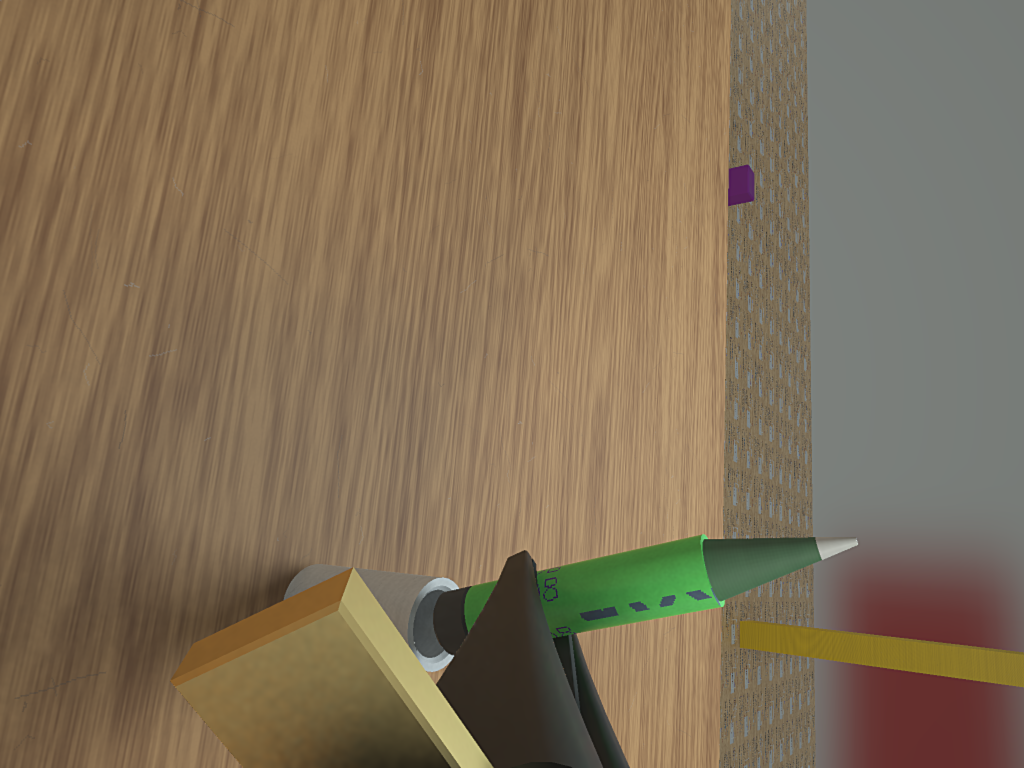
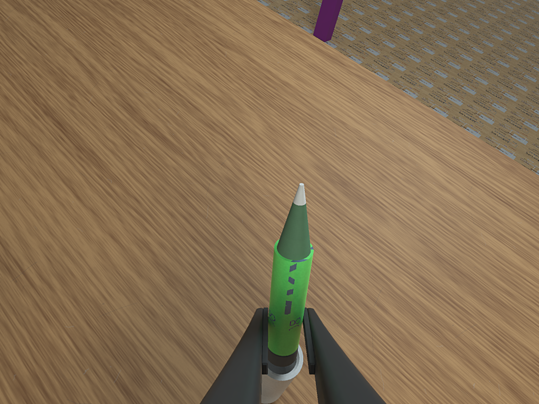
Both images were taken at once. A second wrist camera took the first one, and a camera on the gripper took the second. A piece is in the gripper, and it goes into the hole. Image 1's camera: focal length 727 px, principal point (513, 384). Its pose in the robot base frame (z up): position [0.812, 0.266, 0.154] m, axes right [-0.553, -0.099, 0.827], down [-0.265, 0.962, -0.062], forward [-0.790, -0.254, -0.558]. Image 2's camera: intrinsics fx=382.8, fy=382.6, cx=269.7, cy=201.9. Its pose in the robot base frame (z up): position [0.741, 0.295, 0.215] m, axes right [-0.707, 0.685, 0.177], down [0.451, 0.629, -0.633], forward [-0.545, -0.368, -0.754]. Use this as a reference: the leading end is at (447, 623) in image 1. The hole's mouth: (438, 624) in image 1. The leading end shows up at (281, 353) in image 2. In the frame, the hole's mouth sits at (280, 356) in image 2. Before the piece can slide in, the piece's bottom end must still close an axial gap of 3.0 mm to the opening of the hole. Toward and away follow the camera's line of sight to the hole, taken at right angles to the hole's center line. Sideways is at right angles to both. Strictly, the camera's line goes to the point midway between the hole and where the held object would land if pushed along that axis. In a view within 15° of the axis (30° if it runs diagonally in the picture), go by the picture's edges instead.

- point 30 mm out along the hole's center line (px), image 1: (549, 641)
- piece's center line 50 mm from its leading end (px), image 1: (656, 581)
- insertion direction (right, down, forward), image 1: [-0.83, 0.06, 0.56]
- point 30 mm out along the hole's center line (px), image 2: (296, 330)
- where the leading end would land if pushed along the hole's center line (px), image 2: (279, 355)
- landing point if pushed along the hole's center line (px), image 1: (437, 622)
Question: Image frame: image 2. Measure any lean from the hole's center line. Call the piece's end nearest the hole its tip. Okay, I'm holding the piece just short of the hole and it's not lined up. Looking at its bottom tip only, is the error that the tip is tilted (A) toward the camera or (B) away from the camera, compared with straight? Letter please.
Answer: A
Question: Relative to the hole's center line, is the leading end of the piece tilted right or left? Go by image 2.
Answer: right
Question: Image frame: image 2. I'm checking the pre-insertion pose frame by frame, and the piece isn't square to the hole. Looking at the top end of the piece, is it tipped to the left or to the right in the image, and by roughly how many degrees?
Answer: To the left, about 14°
